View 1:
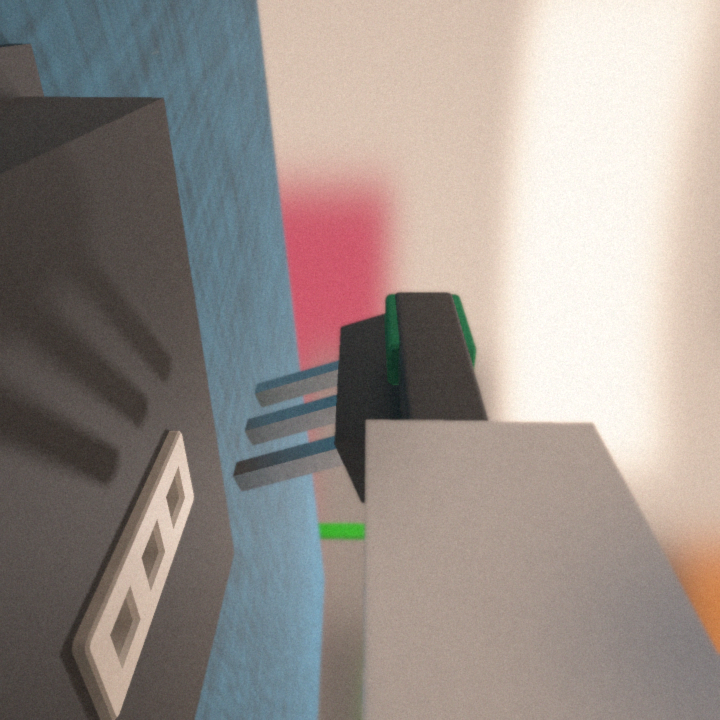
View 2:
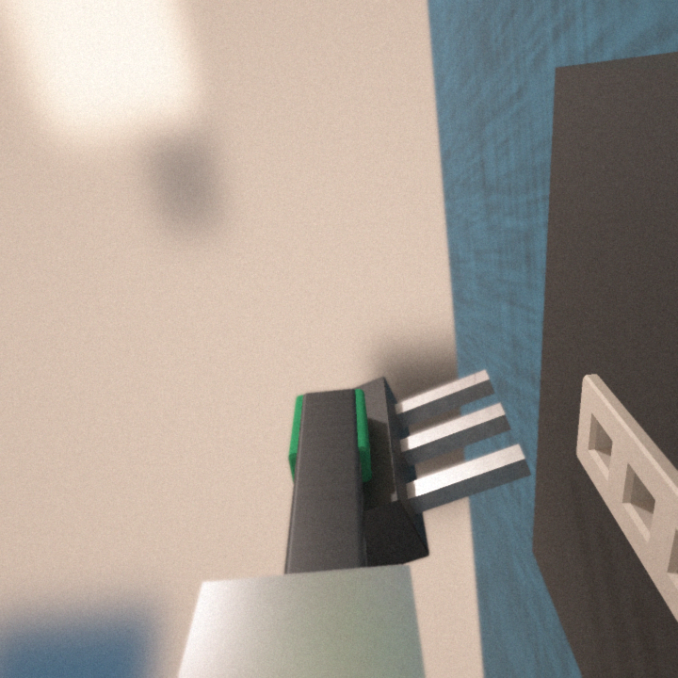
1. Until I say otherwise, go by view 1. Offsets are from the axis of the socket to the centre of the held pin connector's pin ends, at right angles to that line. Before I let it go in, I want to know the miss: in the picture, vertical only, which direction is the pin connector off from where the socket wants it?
Up

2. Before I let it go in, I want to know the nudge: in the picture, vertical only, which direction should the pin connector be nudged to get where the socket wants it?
Down

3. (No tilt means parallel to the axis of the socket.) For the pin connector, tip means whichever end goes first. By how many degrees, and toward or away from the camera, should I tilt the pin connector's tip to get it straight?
13 degrees, toward the camera.

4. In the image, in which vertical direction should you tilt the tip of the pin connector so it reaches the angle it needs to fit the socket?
Up

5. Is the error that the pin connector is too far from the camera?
Yes

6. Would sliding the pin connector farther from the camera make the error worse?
Yes

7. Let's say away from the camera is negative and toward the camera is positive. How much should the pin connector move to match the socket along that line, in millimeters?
+16.9 mm
